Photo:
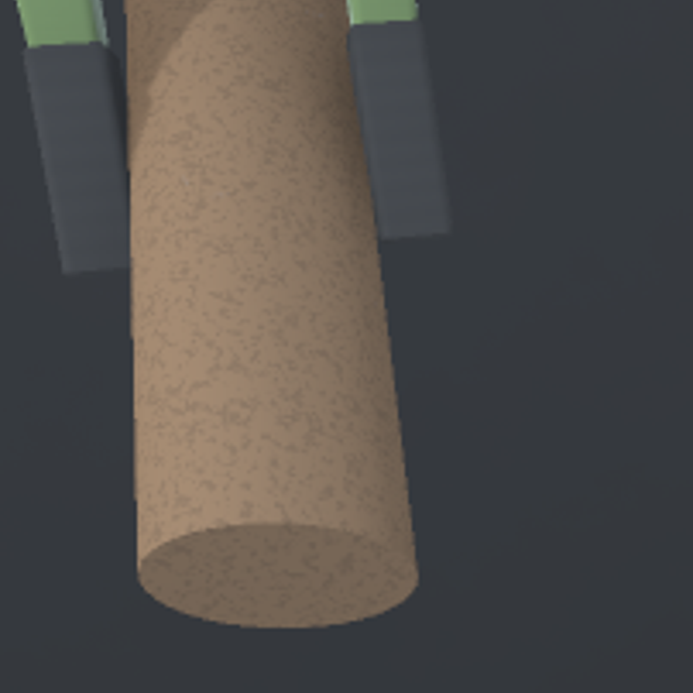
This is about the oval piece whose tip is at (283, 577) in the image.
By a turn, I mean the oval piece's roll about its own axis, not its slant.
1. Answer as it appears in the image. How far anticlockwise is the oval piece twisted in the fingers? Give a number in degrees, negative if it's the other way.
-27
